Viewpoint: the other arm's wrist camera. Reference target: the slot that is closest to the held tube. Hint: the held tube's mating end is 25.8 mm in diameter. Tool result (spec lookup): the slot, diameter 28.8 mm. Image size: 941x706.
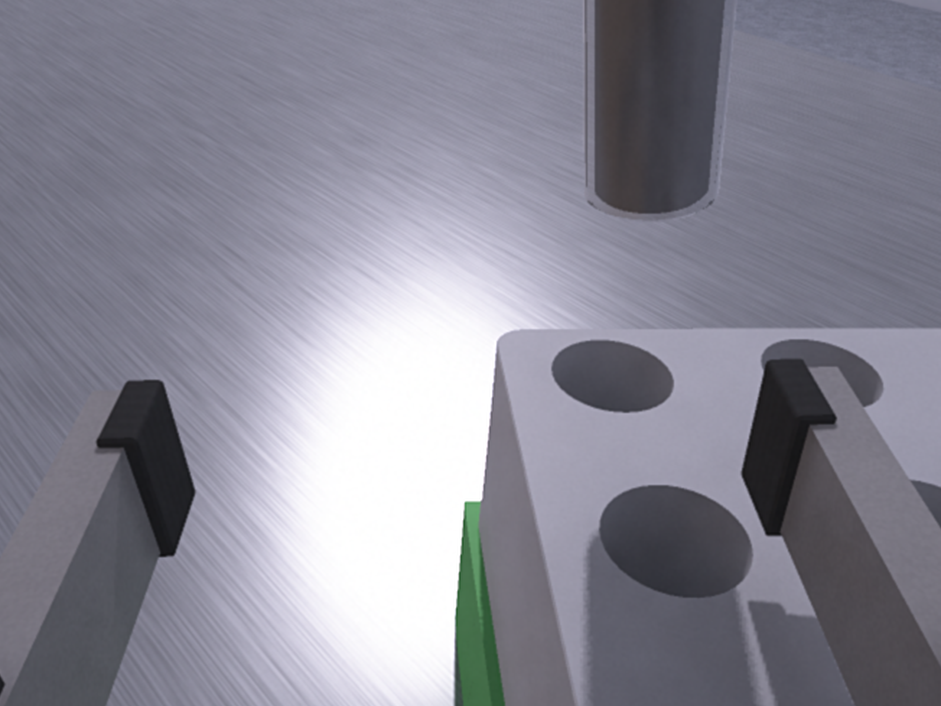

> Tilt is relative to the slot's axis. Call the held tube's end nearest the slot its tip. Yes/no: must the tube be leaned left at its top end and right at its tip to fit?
no
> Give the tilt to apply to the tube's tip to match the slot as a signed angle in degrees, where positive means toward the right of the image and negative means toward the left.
-8.7°
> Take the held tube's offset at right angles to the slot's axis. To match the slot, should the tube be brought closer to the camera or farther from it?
Farther
